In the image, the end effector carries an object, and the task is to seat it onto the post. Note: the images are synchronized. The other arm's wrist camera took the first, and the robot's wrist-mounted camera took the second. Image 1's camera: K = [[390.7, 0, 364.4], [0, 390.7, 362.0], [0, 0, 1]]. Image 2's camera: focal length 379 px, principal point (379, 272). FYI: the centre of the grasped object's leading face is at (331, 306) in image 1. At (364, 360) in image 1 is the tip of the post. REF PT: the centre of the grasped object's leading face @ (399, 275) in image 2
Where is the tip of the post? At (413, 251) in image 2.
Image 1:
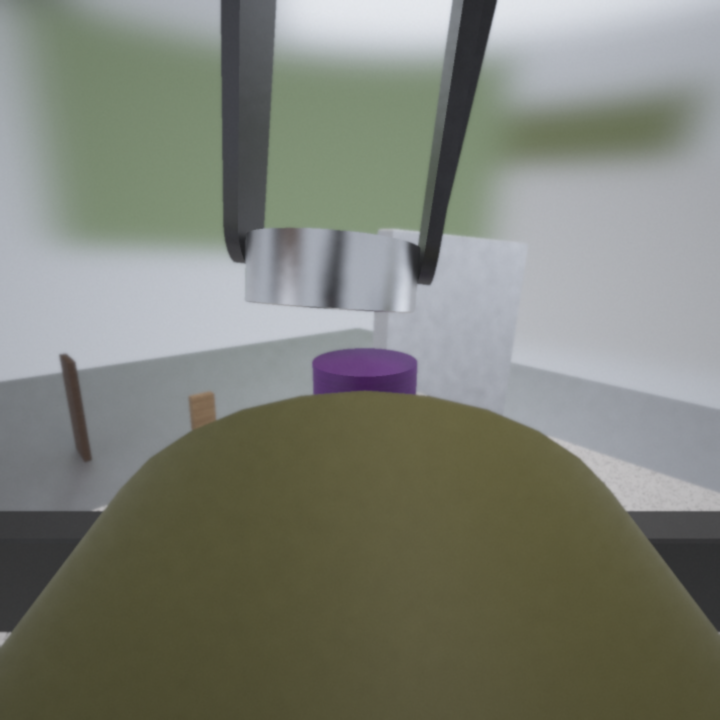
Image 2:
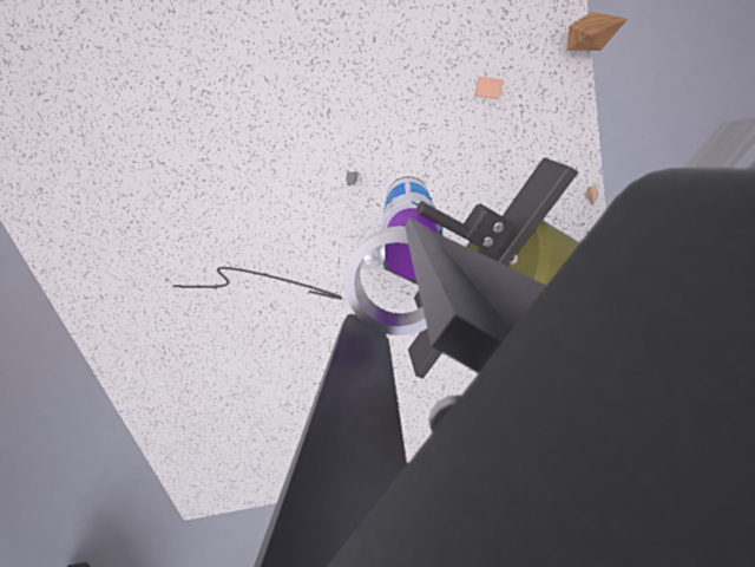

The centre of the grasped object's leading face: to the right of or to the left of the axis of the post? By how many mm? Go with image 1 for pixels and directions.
Left, 8.0 mm
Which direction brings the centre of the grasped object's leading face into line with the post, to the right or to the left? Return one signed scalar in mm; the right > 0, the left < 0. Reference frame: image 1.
+8.0
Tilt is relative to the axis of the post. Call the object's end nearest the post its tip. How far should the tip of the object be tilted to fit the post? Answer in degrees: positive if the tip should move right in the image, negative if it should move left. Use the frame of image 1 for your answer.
+4°
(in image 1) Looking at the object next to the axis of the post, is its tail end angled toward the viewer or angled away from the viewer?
Away
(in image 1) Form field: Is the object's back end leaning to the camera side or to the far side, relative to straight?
The back end leans 6° to the far side.
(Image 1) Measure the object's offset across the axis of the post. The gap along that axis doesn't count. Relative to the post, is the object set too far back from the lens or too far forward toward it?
Too far back from the lens, 2.6 mm.
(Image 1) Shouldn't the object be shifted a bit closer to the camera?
Yes
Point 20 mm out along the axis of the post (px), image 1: (364, 277)
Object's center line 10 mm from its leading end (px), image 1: (333, 264)
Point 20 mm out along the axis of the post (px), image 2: (415, 268)
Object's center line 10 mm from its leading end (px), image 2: (398, 282)
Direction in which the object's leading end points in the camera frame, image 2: [0.12, -0.25, 0.96]
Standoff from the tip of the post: 13.0 mm
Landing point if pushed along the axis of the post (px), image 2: (399, 264)
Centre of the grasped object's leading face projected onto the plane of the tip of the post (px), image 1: (332, 358)
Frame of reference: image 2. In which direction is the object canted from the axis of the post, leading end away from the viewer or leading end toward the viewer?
Away
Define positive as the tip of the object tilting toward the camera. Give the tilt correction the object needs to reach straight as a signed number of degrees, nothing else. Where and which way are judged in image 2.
7
